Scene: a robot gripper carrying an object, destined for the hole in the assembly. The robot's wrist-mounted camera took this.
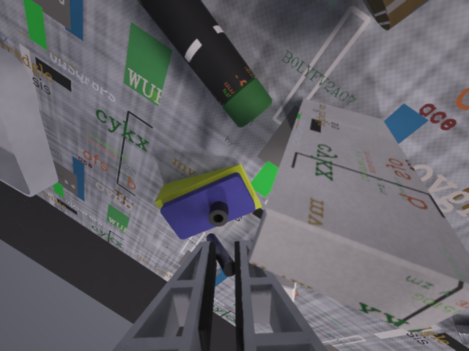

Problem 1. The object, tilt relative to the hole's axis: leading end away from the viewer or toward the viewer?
away
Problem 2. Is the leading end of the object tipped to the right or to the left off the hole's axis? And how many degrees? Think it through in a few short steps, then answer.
Leading end at [211, 238]
30 mm back along its center line: [226, 263]
If it were straight, that would be at [203, 294]
The difference has a component of 19.4 px to the right
At about 2.76 px/mm, that's 19.4 / 2.76 = 7.0 mm
Its rear end leans asin(7.0 / 30) = 13° that way, so its leading end points to the left
Final answer: left, 13°
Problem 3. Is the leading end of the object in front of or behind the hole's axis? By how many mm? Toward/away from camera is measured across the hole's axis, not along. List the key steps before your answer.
Leading end at [211, 238], hole at [218, 218]
Gap along the axis ≈ 9.1 mm
Pushed straight in, it lands at [212, 226]
Its miss has a component of 8.3 px away from the viewer
Scale that way ≈ 1.54 px/mm
Offset = 8.3 / 1.54 = 5.4 mm
Final answer: behind, 5.4 mm
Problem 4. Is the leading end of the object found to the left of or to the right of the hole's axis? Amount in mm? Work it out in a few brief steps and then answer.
Leading end at [211, 238], hole at [218, 218]
Gap along the axis ≈ 9.1 mm
Pushed straight in, it lands at [212, 226]
Its miss has a component of 4.6 px to the left
Scale that way ≈ 1.88 px/mm
Offset = 4.6 / 1.88 = 2.4 mm
Final answer: left, 2.4 mm
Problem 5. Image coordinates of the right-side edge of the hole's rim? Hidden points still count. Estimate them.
[223, 219]
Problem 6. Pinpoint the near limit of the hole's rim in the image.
[218, 214]
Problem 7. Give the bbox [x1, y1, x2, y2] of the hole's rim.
[213, 214, 223, 222]
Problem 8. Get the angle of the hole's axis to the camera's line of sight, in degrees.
36°
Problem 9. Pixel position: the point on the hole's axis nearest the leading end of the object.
[217, 229]
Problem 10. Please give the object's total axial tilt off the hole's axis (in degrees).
28°
